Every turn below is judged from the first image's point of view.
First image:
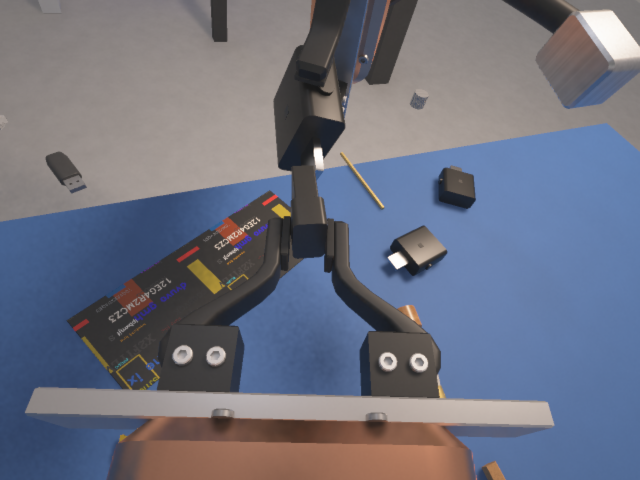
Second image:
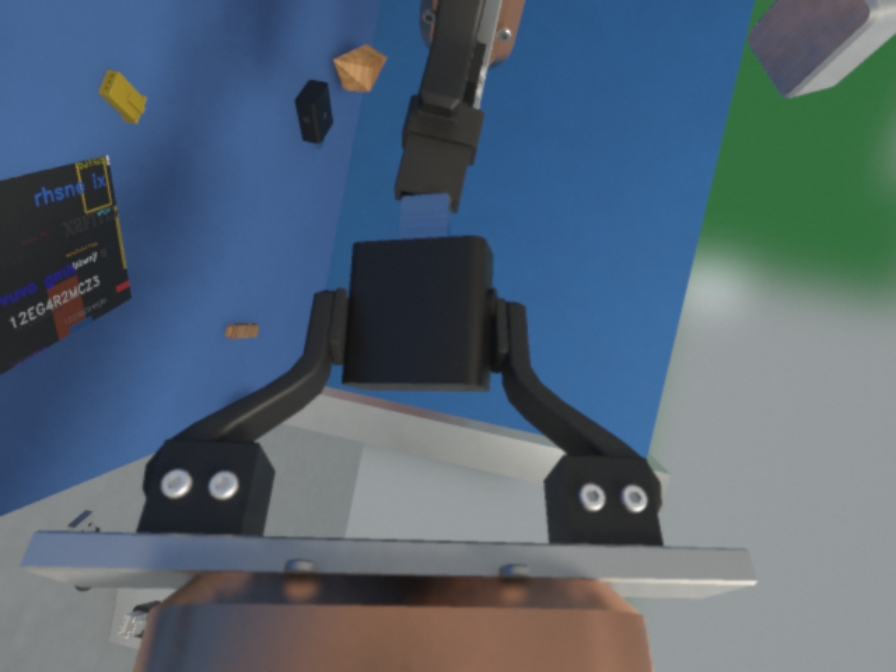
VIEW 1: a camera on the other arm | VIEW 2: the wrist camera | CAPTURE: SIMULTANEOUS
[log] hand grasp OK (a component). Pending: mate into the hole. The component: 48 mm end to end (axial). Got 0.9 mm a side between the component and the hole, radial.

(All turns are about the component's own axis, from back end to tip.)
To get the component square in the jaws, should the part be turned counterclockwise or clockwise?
Counterclockwise

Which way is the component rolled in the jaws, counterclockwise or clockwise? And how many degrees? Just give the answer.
Clockwise, 19.0°
